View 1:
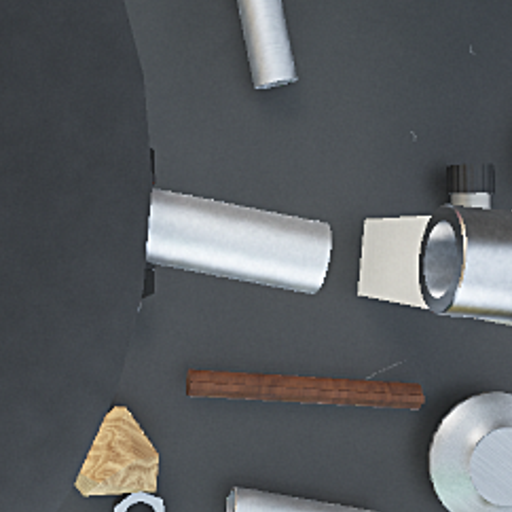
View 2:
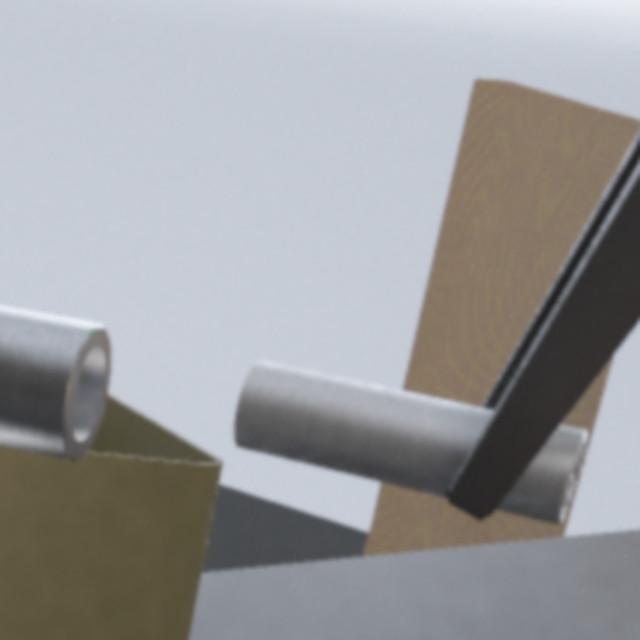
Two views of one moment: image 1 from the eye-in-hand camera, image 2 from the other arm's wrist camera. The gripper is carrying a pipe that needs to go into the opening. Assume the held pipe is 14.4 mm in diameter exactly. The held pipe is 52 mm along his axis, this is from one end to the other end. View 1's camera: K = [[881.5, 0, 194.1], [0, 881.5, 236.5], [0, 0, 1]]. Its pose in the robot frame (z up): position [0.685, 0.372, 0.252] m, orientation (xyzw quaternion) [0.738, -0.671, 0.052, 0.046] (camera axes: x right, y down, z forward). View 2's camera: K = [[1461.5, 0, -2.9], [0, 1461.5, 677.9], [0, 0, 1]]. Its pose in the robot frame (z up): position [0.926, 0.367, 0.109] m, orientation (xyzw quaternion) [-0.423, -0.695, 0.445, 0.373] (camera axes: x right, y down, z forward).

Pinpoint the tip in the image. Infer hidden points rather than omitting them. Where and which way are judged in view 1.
[319, 258]

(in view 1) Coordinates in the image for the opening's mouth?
[439, 259]

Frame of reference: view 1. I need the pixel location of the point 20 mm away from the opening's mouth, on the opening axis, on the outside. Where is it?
[347, 250]

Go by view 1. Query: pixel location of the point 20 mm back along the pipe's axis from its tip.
[222, 239]

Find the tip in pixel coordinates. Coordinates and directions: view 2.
[250, 404]

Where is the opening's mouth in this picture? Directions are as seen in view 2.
[89, 394]

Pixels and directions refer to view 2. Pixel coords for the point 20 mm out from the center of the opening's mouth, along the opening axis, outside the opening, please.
[204, 416]

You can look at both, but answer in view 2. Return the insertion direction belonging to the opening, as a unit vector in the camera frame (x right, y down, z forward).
[-0.92, -0.25, 0.30]

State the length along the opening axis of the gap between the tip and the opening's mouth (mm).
26.6

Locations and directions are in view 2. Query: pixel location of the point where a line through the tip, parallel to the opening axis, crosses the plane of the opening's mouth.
[96, 374]

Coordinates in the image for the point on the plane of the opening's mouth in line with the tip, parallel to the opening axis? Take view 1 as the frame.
[444, 270]

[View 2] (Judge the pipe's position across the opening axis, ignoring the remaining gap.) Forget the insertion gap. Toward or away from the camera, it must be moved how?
Toward the camera

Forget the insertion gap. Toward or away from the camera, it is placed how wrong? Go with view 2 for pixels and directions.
Too far away from the camera

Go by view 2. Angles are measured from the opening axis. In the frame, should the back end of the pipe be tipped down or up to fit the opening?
up

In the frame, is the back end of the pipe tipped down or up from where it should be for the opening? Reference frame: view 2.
down

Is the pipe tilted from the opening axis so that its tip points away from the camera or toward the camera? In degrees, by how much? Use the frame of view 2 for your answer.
5° away

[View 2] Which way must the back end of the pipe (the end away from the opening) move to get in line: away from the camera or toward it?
Away from the camera

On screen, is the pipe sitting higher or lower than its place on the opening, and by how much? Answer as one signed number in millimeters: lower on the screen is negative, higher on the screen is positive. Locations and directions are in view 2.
+3.4 mm

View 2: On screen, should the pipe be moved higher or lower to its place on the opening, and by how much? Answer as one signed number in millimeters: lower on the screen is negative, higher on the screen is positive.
-3.4 mm

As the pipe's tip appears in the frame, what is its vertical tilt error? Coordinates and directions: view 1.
Tip tilted down

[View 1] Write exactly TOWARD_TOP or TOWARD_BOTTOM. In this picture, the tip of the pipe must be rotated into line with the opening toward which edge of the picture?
TOWARD_TOP
